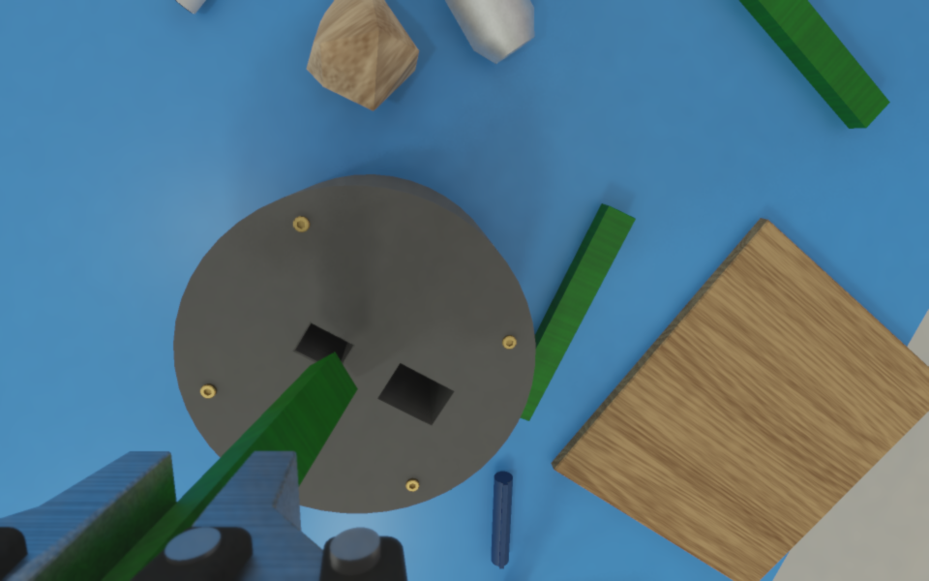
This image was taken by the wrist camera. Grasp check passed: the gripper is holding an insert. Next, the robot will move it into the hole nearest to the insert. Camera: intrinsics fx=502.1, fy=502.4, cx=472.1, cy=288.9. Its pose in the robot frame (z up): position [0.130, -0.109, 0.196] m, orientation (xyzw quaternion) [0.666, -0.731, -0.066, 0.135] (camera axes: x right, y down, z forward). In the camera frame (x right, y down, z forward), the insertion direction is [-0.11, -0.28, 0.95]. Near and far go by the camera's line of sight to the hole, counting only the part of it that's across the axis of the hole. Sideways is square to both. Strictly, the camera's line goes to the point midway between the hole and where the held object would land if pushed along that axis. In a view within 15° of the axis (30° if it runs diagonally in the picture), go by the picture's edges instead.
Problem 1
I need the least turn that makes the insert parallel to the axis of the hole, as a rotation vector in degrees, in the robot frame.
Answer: [6, -6, 0]
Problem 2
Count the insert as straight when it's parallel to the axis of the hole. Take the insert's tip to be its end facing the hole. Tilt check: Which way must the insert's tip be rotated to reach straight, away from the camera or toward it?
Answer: The tip must be rotated 3° toward the camera.
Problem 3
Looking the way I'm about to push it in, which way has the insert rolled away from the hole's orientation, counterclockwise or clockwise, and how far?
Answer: Clockwise, 29°.
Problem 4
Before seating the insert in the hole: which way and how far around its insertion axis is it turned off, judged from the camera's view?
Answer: clockwise 29°
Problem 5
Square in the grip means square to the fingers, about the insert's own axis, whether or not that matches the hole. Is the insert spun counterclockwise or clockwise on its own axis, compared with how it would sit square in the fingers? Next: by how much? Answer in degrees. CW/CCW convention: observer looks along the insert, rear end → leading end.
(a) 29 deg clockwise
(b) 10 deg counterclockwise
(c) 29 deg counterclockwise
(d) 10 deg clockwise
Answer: c
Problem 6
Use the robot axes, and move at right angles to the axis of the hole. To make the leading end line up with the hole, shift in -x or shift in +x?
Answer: +x
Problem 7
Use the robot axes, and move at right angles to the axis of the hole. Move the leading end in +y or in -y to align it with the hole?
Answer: +y
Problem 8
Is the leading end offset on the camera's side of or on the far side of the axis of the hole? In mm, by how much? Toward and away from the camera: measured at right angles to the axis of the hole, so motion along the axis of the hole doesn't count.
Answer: far side, 2.1 mm
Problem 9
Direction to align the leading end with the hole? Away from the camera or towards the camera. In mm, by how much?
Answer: towards, 2.1 mm
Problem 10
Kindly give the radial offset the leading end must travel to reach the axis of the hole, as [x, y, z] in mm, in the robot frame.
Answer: [4.4, 3.6, 0.0]
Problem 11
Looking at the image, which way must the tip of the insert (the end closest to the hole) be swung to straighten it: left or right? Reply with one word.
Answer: left
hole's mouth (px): (324, 348)
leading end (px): (334, 376)
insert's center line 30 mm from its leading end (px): (294, 428)
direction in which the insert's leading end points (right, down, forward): [0.00, -0.18, 0.98]
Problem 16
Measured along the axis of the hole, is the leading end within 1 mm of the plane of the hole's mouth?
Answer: no
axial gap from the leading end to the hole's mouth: 10.2 mm
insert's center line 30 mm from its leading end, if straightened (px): (312, 441)
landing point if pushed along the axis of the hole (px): (339, 360)
